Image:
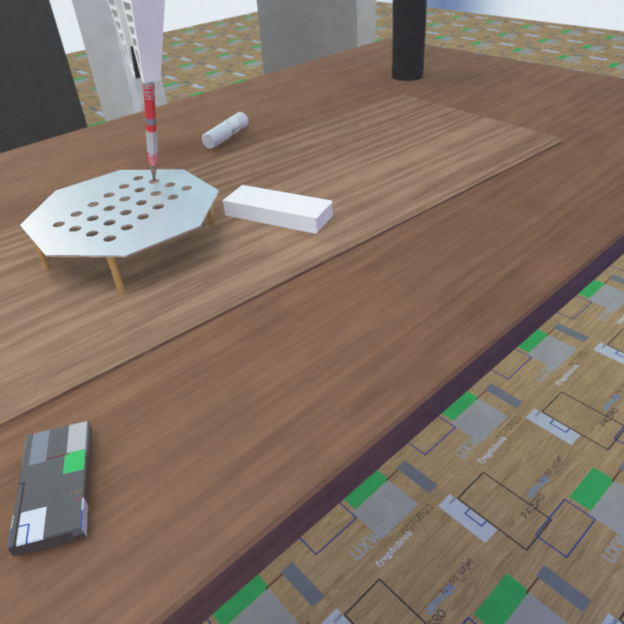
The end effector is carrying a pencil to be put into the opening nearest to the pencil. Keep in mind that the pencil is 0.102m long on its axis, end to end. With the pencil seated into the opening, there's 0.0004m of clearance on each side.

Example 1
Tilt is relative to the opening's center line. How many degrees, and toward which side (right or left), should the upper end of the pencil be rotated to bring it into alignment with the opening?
9° to the left
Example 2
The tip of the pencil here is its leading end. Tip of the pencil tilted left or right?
Left
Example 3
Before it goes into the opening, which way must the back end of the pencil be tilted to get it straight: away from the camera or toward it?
The back end must be tilted 11° away from the camera.
